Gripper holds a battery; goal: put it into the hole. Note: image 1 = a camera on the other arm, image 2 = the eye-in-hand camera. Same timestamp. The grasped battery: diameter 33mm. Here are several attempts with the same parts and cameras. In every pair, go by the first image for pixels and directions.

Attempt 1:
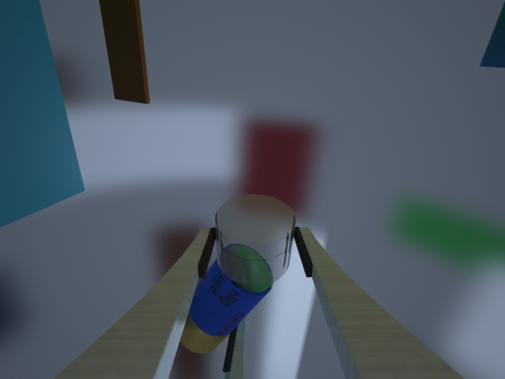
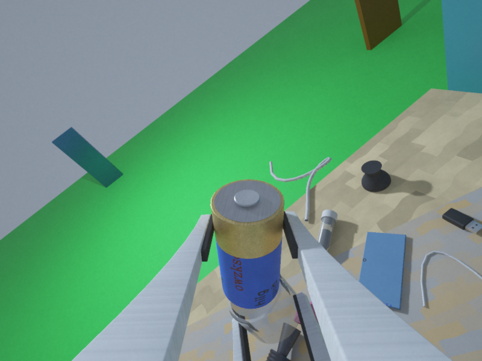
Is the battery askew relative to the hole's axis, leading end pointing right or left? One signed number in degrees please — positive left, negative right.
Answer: -29
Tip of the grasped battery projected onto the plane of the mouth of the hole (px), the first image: (248, 255)
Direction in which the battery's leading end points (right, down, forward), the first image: [0.51, -0.74, -0.44]

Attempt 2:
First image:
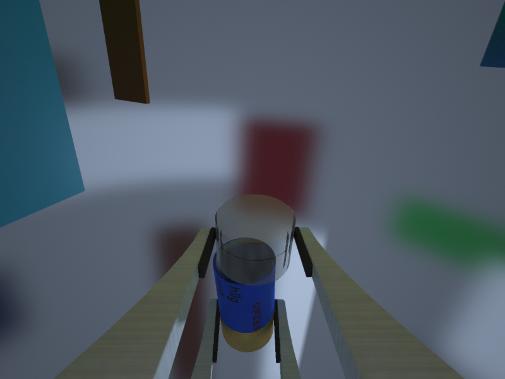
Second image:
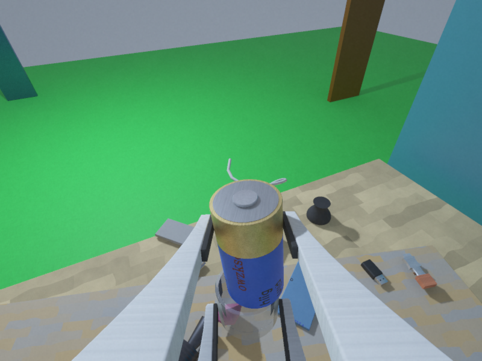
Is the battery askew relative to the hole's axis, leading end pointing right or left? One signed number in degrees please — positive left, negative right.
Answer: 3
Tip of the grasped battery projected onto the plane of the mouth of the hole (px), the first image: (244, 255)
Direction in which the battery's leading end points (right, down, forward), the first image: [-0.02, -0.85, -0.53]

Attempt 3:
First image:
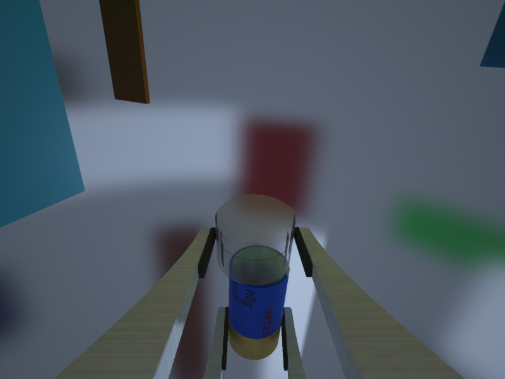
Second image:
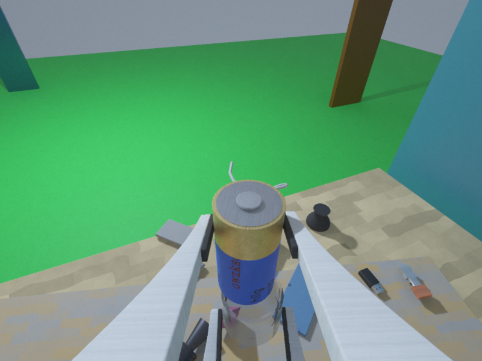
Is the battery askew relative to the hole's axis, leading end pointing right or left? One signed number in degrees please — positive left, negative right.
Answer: -1
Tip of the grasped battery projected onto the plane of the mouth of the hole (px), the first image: (260, 252)
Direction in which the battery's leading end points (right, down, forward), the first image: [0.05, -0.88, -0.47]

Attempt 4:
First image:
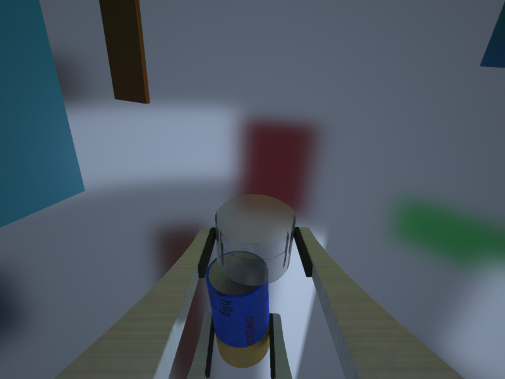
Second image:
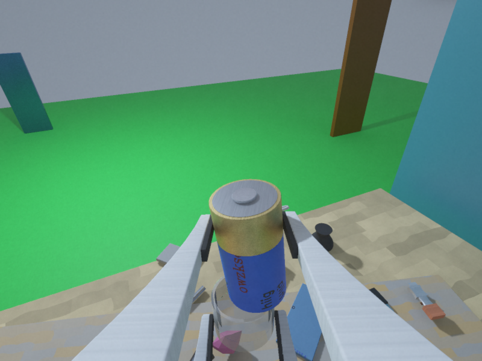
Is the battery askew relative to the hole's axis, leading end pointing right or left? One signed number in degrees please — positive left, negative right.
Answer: 4
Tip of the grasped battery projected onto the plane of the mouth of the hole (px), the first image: (237, 259)
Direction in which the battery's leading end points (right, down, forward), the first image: [-0.04, -0.87, -0.49]

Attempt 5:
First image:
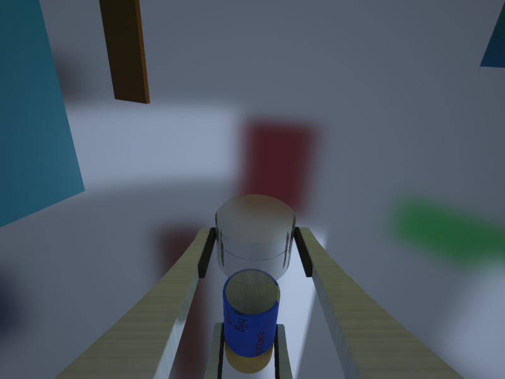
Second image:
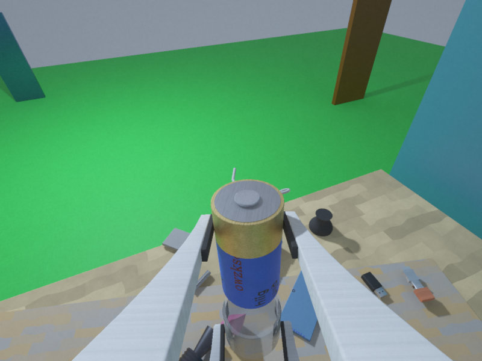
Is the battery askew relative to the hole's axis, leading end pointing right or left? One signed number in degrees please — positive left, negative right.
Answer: 0
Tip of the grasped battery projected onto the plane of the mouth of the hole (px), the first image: (253, 256)
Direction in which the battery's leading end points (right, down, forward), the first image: [0.04, -0.85, -0.53]

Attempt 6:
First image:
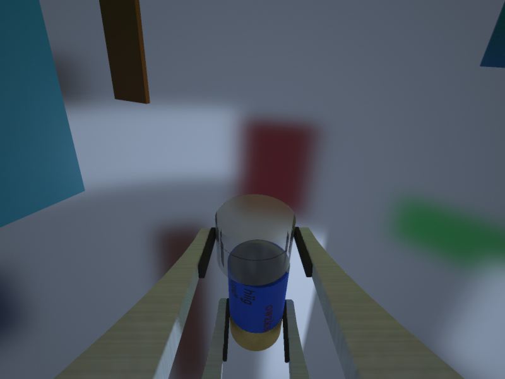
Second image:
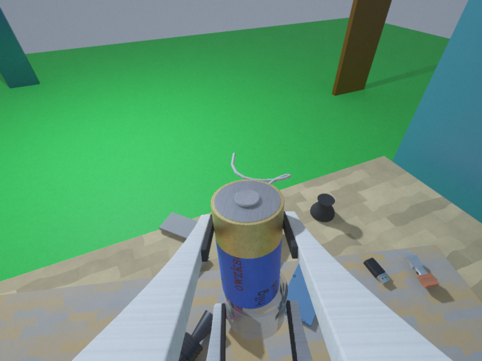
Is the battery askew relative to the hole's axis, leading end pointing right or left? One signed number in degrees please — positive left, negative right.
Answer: 1
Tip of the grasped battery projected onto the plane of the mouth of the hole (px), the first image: (259, 255)
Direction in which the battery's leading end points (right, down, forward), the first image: [0.02, -0.83, -0.56]
